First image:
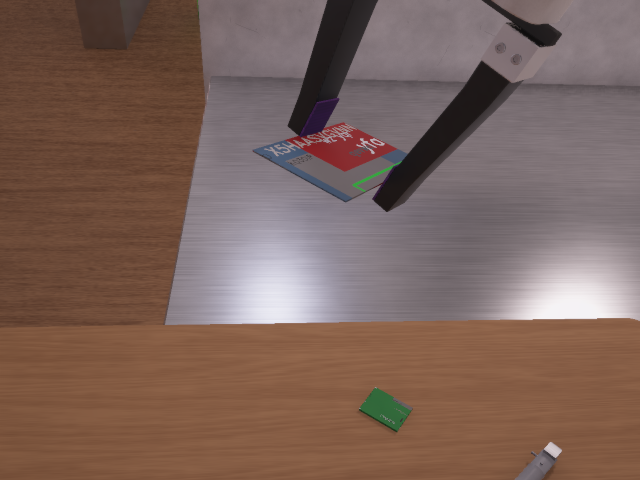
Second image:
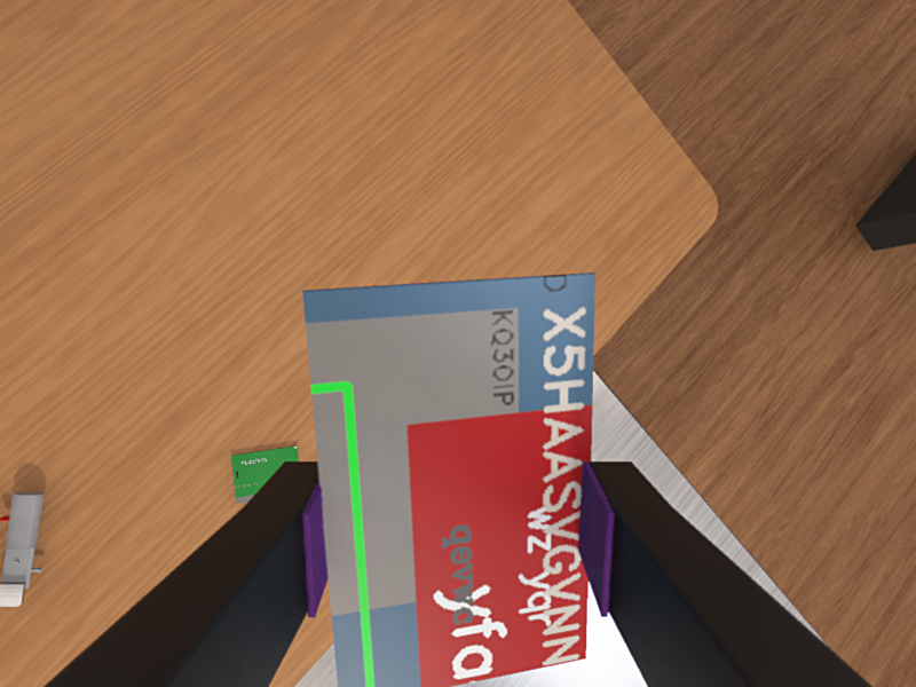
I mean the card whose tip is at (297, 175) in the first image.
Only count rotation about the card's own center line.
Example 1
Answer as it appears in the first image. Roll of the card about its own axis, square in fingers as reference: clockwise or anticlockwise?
anticlockwise
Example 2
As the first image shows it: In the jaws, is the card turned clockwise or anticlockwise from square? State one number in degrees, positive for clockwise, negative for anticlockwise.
-13
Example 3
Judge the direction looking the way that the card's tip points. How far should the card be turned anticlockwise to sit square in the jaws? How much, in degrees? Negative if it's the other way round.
13
